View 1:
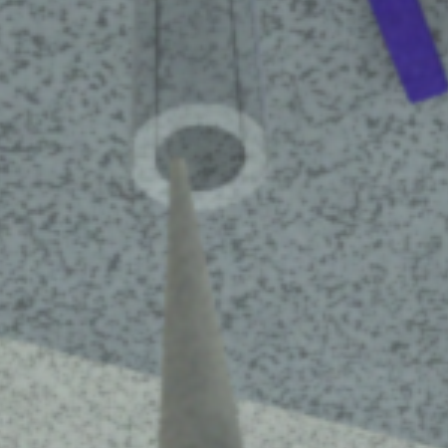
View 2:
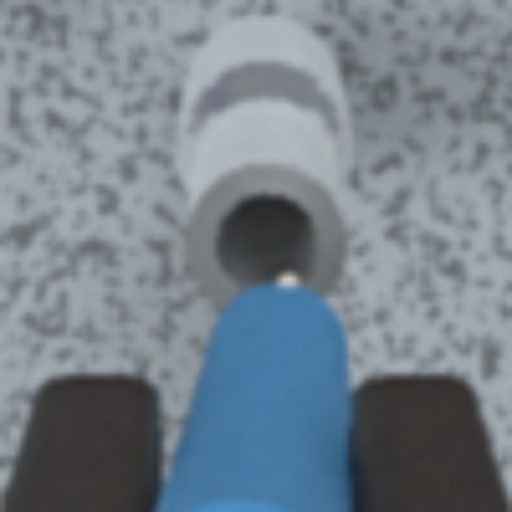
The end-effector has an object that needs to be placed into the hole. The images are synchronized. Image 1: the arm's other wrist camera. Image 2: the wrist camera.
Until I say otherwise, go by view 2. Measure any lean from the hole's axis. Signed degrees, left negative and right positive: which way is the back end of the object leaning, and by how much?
-2°

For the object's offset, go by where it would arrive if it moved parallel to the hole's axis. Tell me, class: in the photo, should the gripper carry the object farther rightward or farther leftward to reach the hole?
It should carry it farther leftward.

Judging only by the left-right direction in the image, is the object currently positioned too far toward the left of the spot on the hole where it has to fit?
No

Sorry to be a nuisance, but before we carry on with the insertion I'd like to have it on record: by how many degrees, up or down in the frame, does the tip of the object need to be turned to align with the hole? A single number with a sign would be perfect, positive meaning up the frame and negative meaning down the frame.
+4°

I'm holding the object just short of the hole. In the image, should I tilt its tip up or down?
Up

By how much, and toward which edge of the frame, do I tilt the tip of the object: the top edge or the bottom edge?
4° toward the top edge

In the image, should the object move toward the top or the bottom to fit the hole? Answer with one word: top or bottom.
top

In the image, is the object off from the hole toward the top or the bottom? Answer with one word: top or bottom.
bottom

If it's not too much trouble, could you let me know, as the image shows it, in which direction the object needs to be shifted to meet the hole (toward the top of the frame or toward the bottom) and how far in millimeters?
Toward the top of the frame, 2.6 mm
